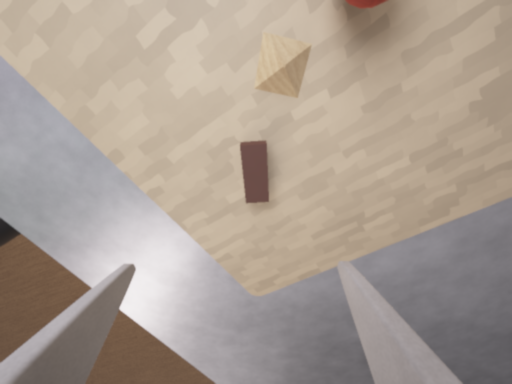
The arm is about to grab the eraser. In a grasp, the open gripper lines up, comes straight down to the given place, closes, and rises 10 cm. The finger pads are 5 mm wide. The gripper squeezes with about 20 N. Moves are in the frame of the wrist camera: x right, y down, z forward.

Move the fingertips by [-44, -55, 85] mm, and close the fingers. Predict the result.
A finger hits the eraser on the way in.
